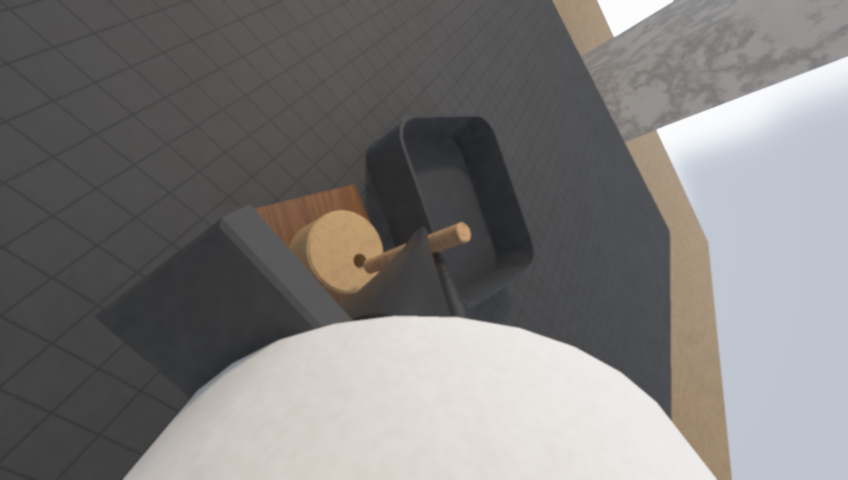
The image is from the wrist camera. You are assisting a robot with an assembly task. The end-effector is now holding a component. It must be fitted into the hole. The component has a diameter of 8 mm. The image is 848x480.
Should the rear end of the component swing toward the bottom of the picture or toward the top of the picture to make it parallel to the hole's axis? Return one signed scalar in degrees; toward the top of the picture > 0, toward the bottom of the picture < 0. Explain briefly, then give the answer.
Tip at [369, 266]
50 mm back along its center line: [433, 243]
If it were straight, that would be at [432, 249]
The difference has a component of 5.6 px toward the top of the picture
At about 2.37 px/mm, that's 5.6 / 2.37 = 2.4 mm
Its rear end leans asin(2.4 / 50) = 3° that way, so its tip points toward the bottom of the picture
Answer: -3
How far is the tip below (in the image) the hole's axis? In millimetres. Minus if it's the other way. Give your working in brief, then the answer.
Tip at [369, 266], hole at [360, 260]
Gap along the axis ≈ 12.7 mm
Pushed straight in, it lands at [357, 269]
Its miss has a component of 7.9 px toward the bottom of the picture
Scale that way ≈ 1.77 px/mm
Offset = 7.9 / 1.77 = 4.5 mm
Answer: 4.5
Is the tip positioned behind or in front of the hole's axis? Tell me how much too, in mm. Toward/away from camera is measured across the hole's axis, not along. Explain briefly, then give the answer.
Tip at [369, 266], hole at [360, 260]
Gap along the axis ≈ 12.7 mm
Pushed straight in, it lands at [357, 269]
Its miss has a component of 4.9 px toward the viewer
Scale that way ≈ 1.55 px/mm
Offset = 4.9 / 1.55 = 3.2 mm
Answer: 3.2 mm in front
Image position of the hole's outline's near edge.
[353, 262]
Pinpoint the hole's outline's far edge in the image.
[366, 259]
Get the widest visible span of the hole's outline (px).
15
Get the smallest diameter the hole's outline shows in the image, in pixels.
13
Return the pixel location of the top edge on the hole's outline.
[357, 253]
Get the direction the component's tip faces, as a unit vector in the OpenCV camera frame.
[-0.66, 0.25, 0.71]
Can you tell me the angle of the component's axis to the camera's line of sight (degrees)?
34
